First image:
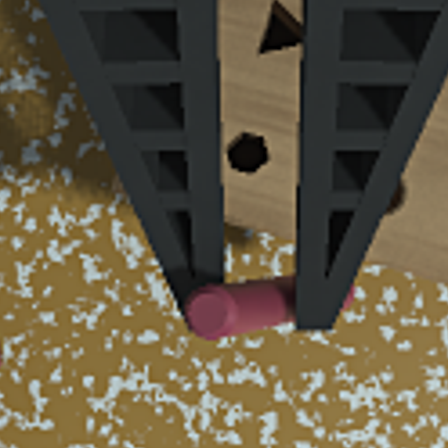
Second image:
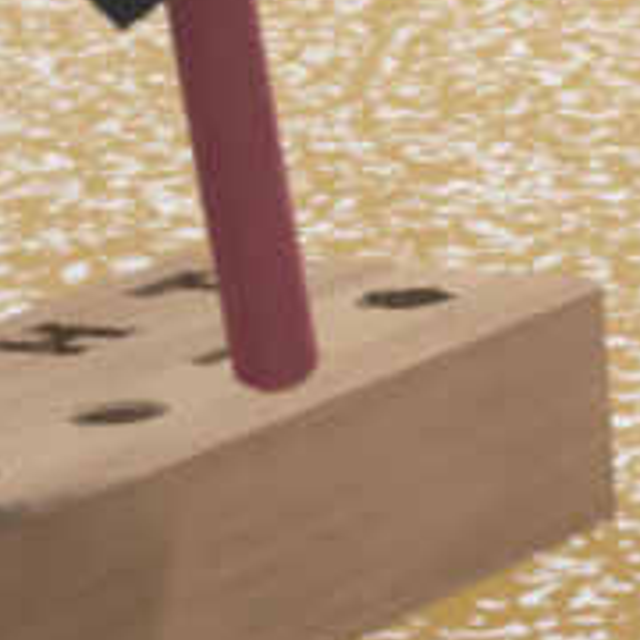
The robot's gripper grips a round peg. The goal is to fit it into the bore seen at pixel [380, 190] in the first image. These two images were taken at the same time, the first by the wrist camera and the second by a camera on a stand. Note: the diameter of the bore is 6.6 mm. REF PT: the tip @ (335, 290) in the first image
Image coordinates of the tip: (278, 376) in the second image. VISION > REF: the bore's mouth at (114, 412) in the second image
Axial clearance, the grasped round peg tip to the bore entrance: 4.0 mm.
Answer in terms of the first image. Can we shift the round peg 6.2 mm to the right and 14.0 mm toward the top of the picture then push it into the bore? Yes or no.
No. Tilt the round peg's rear end 18° to the right, pivoting on its tip. Then make that move, and slide it straight in.

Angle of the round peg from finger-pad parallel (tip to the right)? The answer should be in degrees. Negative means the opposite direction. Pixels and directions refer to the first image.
18
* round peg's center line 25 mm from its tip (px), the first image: (281, 300)
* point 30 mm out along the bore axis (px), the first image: (398, 187)
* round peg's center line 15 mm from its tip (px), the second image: (242, 180)
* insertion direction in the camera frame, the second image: [0.06, 0.99, 0.16]
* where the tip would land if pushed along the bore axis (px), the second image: (282, 434)
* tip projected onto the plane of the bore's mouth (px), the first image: (334, 289)
